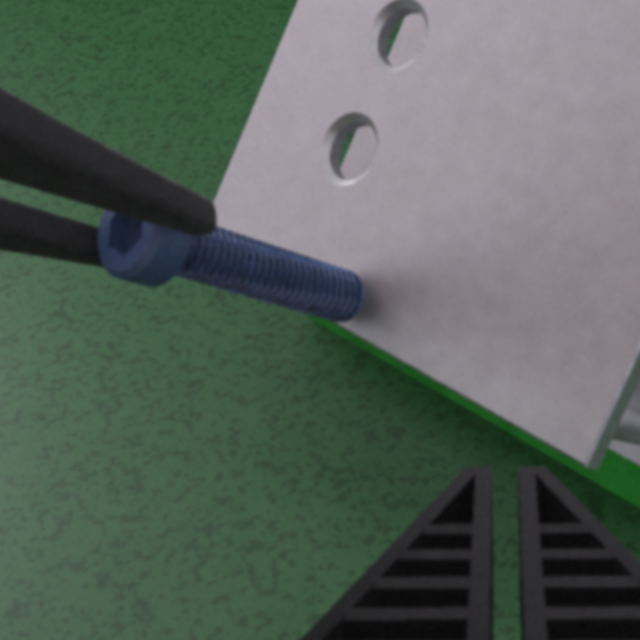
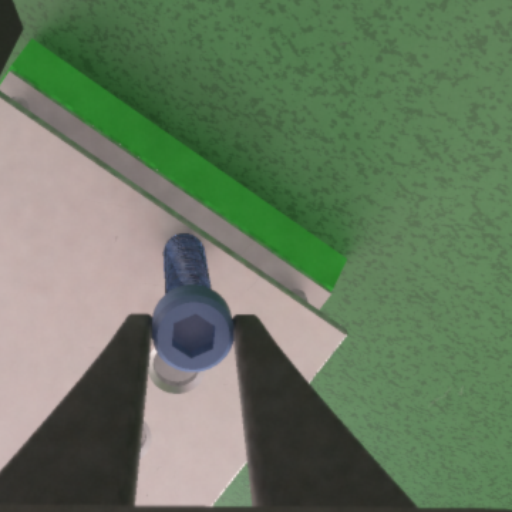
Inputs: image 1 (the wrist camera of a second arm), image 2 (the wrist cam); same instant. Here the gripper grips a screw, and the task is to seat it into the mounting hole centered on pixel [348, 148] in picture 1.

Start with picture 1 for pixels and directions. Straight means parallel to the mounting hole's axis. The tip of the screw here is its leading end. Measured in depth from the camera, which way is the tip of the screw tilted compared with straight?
Toward the camera

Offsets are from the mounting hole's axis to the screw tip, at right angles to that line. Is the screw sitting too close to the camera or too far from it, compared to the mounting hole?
Too close

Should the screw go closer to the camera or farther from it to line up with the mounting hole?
Farther

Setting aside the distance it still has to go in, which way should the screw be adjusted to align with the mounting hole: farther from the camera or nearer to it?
Farther

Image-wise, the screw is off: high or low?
Low

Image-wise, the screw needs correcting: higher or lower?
Higher

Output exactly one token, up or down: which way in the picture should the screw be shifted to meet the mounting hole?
up
